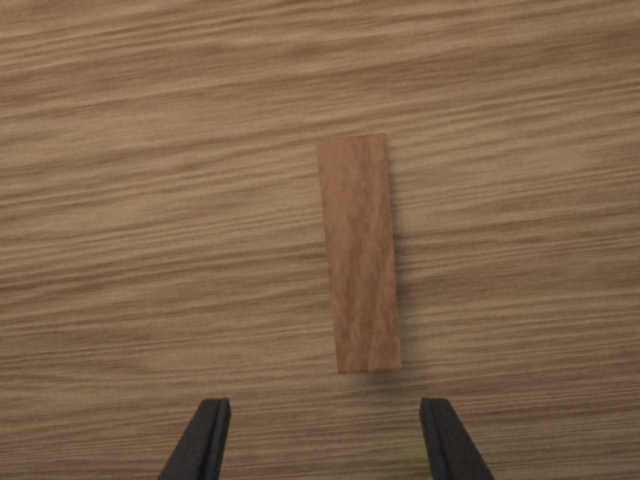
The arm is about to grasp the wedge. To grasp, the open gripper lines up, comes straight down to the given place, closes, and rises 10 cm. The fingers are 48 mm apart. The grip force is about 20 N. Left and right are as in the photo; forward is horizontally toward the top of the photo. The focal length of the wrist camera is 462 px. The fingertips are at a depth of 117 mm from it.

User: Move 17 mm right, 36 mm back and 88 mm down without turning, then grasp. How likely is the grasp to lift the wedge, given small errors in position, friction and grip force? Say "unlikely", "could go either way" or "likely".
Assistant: could go either way

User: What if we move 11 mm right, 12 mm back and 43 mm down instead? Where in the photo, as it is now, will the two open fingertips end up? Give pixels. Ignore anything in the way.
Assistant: (286, 323) and (425, 323)

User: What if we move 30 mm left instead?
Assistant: (111, 404) and (300, 404)

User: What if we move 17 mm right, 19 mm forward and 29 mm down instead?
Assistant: (300, 277) and (469, 276)

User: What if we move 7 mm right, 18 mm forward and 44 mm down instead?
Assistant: (269, 250) and (423, 249)

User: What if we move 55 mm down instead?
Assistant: (256, 276) and (392, 275)

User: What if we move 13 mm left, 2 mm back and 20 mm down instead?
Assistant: (197, 351) and (361, 351)
